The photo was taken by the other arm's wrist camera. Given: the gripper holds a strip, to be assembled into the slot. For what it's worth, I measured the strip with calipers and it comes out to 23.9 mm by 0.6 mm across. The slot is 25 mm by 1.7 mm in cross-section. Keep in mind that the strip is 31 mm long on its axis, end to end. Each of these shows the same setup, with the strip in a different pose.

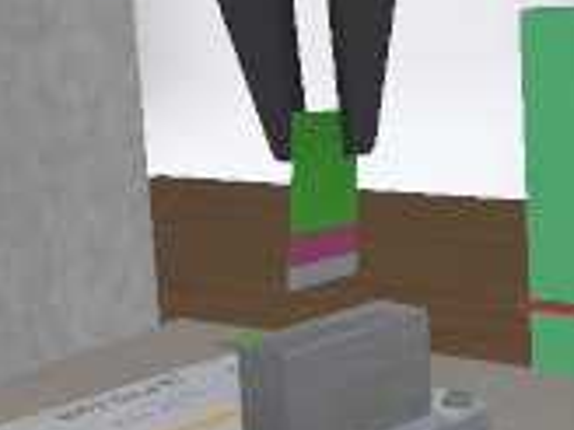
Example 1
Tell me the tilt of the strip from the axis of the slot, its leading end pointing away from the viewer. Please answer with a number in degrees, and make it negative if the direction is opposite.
-4
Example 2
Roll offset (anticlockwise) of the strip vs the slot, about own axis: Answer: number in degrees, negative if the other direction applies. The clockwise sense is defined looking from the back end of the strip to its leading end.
+18
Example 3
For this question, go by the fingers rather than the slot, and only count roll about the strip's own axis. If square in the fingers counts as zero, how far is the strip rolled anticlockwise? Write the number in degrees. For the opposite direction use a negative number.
-26

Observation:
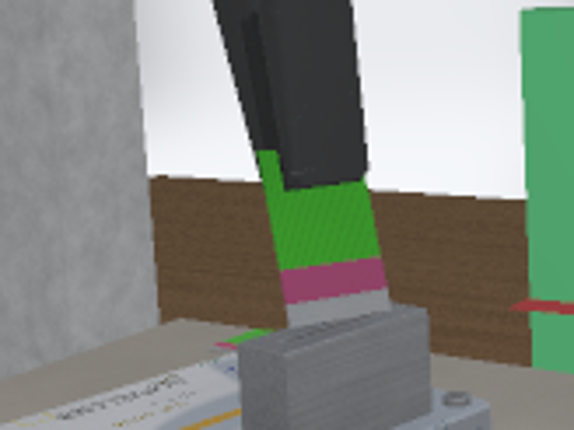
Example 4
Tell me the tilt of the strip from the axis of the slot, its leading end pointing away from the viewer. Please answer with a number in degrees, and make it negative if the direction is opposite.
-16
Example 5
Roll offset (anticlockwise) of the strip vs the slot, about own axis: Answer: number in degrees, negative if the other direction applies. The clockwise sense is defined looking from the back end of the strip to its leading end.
0
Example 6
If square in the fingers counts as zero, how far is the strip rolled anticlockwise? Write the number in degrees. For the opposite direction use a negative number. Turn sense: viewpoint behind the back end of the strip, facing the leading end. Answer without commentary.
+17

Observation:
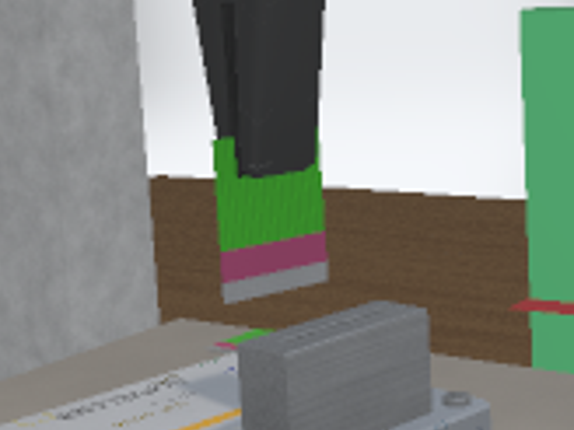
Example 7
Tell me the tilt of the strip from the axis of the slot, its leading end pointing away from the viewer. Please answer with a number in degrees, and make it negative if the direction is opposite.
0
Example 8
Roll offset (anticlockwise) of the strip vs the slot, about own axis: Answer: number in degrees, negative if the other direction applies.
-7
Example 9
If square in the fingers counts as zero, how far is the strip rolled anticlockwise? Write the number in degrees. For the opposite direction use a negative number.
0

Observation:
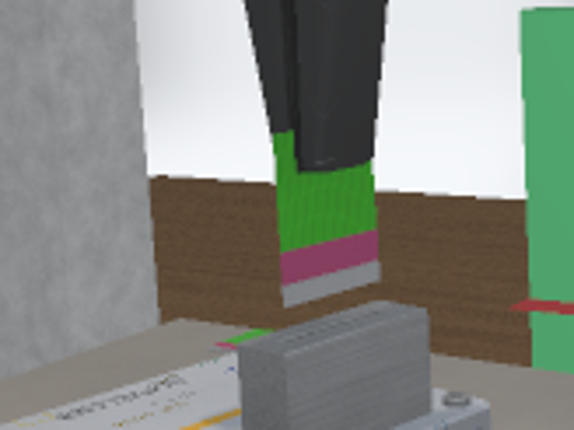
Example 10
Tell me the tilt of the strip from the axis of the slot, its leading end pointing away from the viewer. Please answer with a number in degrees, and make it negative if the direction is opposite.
0
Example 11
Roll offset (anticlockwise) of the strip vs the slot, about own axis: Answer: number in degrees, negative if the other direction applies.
0
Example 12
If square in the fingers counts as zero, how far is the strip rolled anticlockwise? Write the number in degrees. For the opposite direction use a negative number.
0

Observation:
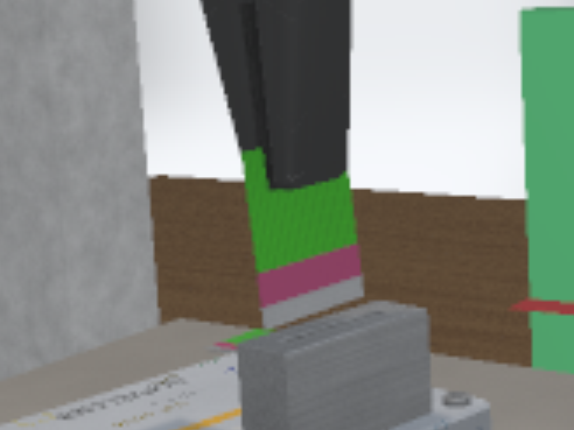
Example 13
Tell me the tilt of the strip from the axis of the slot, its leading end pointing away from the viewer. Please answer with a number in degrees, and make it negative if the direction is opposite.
-1
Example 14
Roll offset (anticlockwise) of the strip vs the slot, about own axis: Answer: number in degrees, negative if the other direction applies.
0
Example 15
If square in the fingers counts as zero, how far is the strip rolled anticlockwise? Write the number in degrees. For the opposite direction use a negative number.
0

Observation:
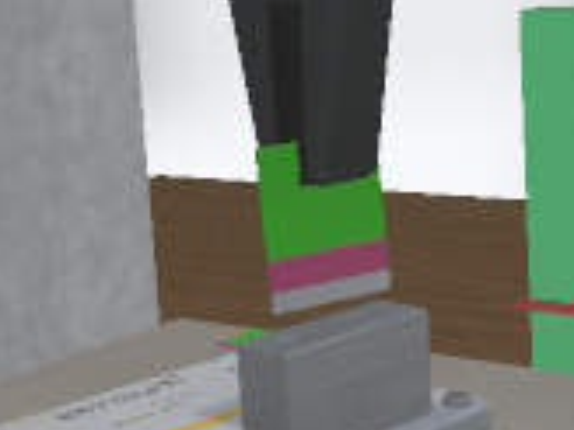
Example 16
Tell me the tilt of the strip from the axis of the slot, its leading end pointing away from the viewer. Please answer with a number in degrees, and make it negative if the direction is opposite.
+2
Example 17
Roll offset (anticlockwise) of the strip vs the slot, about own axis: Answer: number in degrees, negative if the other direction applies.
-20
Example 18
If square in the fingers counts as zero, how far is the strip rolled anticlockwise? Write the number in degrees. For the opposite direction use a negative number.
-20

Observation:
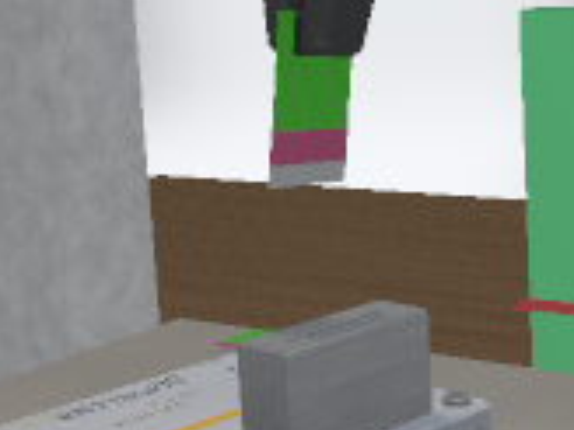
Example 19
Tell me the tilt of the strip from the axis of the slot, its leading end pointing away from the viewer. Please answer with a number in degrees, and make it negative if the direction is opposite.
-3
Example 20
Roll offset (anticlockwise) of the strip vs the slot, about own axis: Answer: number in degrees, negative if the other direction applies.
+13
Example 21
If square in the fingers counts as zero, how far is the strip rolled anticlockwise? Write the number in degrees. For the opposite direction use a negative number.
0
